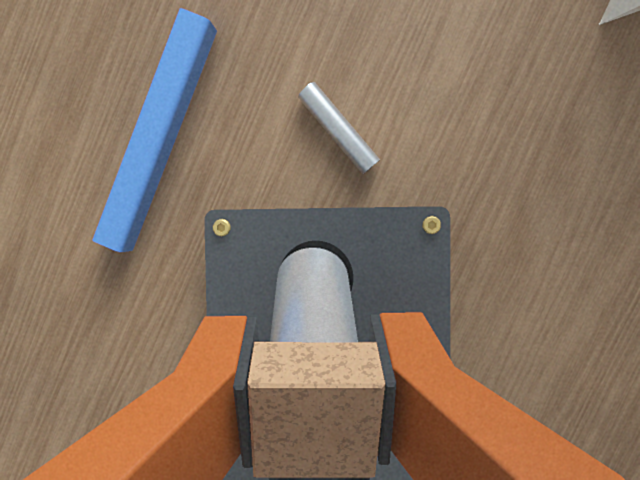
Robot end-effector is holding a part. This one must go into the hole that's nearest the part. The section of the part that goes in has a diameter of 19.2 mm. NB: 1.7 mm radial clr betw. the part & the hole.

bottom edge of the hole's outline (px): [315, 315]
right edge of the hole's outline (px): [353, 278]
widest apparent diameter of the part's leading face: 63 px
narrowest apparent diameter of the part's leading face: 54 px
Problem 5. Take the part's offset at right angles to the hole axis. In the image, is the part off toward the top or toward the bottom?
Top
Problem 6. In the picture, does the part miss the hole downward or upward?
It misses upward in the picture.
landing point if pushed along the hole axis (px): [315, 272]
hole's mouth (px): [315, 277]
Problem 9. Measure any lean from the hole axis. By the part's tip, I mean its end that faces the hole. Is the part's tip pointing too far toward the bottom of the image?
No
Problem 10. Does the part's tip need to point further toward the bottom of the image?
Yes
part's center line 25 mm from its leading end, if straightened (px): [304, 292]
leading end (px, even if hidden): [312, 277]
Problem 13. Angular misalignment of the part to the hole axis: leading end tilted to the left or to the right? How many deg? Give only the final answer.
left, 4°
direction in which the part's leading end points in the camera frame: [-0.01, -0.43, 0.90]
